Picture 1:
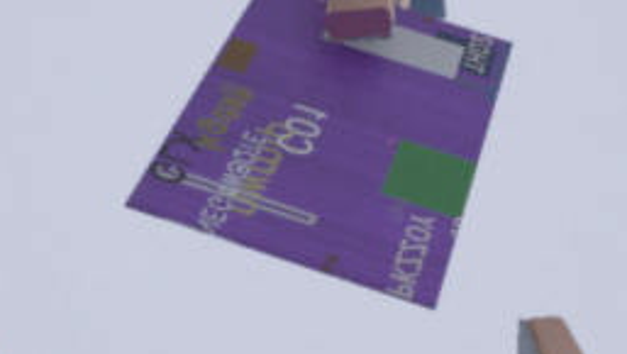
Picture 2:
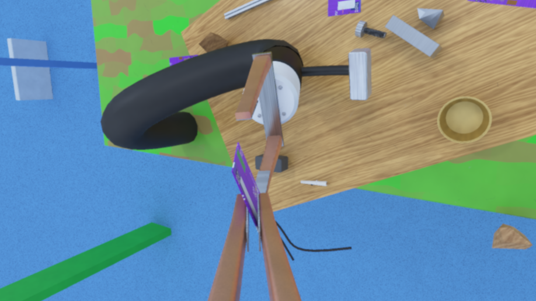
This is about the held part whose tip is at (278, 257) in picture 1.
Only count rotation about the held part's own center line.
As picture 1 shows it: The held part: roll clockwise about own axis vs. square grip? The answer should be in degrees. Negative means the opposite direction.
20.1

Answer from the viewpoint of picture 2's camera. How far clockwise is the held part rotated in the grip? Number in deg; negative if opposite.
-20.1

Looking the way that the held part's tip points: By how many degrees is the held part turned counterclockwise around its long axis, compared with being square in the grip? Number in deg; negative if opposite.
20.1
